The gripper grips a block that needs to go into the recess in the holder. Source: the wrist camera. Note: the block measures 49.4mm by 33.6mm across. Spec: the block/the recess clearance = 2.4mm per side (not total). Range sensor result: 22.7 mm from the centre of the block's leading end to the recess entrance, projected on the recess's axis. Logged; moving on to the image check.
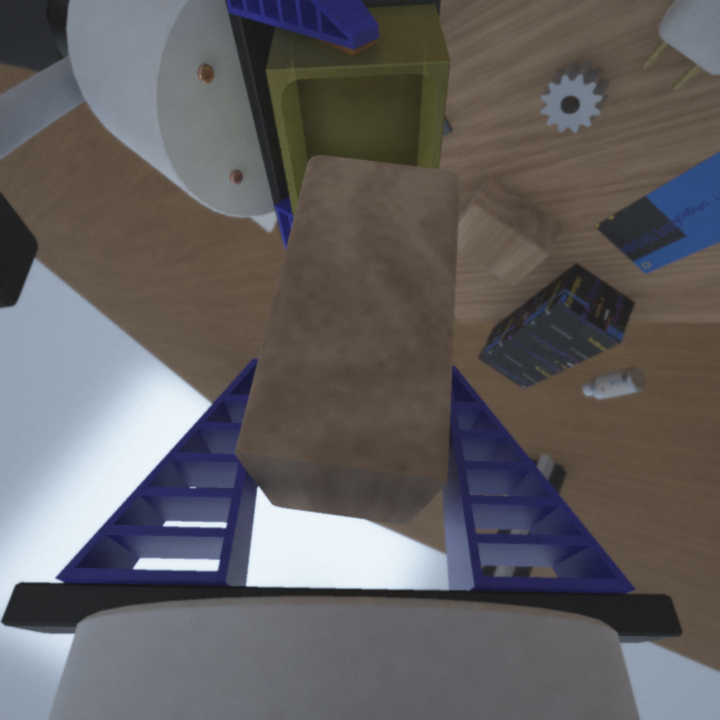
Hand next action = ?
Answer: Tilt the block's back end 8 degrees to the right and 8 degrees nearer to the camera, pivoting on its leading end. Twist it 5 degrees anticlockwise, as seen from its back end. Move the block 0.34 cm to the left and 0.28 cm nearer to the camera. Then slide it straight in.
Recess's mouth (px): (362, 178)
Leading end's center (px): (376, 239)
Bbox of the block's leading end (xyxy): [306, 152, 463, 301]
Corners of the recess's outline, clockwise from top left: (276, 80), (439, 72), (423, 250), (307, 254)
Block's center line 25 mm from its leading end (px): (365, 321)
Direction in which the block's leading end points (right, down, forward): [0.13, -0.88, 0.45]
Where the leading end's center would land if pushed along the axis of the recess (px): (374, 187)
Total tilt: 11 degrees
